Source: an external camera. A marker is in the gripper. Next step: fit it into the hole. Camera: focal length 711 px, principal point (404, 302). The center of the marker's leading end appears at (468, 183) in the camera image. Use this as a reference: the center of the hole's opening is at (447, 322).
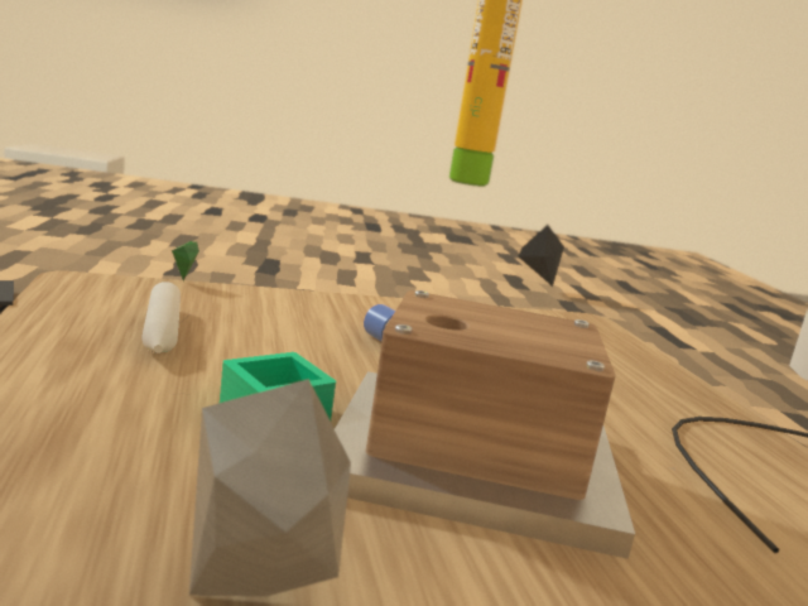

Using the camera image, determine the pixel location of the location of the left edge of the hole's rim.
(426, 318)
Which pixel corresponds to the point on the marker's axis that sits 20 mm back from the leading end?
(480, 115)
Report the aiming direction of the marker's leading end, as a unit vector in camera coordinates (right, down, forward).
[-0.15, 0.95, 0.27]
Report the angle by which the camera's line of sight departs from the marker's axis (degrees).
84
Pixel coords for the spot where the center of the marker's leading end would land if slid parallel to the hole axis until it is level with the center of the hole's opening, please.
(445, 317)
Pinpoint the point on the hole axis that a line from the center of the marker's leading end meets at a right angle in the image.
(471, 185)
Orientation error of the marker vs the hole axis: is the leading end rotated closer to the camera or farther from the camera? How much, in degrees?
0°
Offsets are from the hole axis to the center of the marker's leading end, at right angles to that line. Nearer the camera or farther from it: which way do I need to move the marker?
Nearer the camera.
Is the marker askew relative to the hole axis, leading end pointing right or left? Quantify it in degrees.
0°
